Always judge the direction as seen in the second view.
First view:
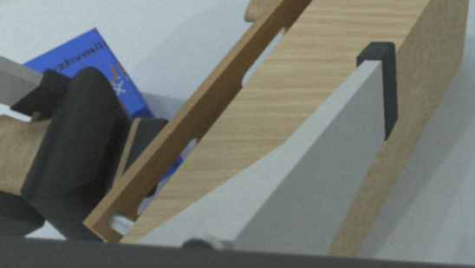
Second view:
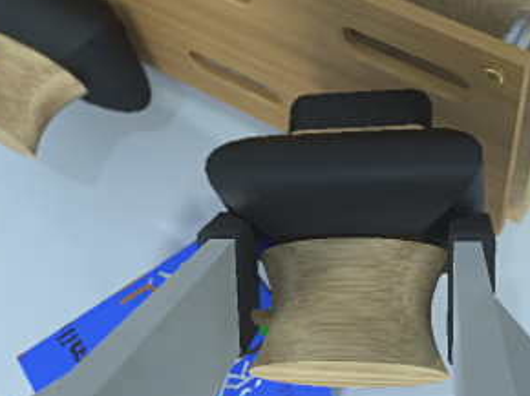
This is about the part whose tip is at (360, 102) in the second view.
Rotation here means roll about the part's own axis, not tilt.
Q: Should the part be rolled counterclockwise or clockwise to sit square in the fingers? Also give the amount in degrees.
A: 4° clockwise
